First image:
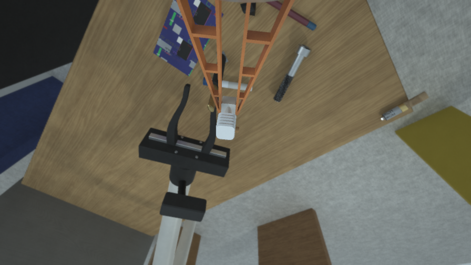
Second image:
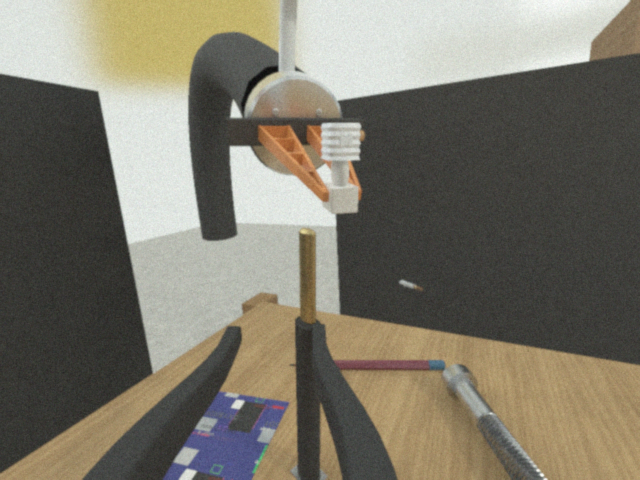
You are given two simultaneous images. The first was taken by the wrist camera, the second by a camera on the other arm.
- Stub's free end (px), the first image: [210, 109]
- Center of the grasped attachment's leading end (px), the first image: [229, 103]
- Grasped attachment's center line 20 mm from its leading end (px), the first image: [227, 116]
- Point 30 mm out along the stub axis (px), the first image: [206, 127]
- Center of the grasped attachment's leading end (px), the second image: [339, 209]
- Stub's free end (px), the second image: [307, 228]
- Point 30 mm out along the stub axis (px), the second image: [306, 164]
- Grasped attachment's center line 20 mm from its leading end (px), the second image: [339, 170]
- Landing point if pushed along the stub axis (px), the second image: [338, 220]
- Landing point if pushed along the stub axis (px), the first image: [229, 100]
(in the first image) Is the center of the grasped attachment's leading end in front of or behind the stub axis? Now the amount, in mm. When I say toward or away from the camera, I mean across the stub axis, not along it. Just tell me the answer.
16 mm in front
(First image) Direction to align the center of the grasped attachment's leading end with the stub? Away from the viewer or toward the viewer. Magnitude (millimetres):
16 mm away
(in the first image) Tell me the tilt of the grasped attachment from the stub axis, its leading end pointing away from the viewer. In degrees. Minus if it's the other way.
-3
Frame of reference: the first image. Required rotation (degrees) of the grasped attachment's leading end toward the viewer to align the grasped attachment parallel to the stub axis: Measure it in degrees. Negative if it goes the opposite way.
-3
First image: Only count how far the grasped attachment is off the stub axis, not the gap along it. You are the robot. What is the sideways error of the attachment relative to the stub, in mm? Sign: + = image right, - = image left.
+19 mm
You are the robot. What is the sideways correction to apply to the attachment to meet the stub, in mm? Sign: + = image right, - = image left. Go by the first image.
-19 mm
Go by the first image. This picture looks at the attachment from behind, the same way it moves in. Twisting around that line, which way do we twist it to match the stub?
Counterclockwise.
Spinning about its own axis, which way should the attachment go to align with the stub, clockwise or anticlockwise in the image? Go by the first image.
It should go anticlockwise.
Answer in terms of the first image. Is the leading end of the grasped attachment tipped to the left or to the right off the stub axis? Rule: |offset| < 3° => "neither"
neither
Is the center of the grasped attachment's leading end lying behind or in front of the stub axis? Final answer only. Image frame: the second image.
Behind
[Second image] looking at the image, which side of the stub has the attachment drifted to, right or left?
right
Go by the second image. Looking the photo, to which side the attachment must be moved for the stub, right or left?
Left
